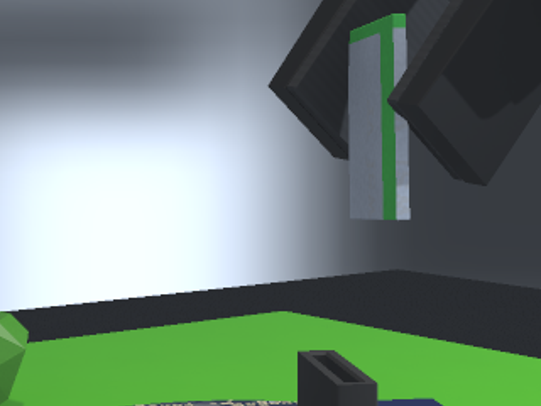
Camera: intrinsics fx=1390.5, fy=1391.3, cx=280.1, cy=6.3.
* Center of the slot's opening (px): [335, 366]
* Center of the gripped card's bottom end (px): [378, 219]
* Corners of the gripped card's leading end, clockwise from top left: [350, 219], [361, 219], [409, 220], [396, 220]
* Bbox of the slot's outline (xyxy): [310, 352, 362, 381]
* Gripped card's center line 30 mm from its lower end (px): [375, 35]
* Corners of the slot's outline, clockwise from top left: [310, 352], [325, 352], [362, 381], [346, 381]
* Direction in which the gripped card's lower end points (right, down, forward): [0.01, 0.99, -0.14]
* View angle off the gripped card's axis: 89 deg
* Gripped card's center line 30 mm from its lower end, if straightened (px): [378, 34]
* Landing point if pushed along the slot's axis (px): [378, 364]
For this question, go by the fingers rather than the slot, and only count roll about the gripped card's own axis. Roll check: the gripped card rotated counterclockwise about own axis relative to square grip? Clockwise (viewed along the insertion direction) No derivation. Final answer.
No
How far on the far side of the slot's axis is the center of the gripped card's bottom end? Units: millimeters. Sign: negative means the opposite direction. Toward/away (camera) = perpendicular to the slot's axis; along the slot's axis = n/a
2.0
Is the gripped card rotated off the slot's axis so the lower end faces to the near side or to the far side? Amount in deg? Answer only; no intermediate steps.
Near side, 4 deg
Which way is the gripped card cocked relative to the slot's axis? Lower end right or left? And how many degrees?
Right, 1 deg
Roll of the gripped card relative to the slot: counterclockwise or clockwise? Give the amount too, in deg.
Counterclockwise, 3 deg
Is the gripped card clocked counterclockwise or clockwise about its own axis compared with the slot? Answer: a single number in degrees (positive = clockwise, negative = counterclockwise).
-3
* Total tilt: 5 deg
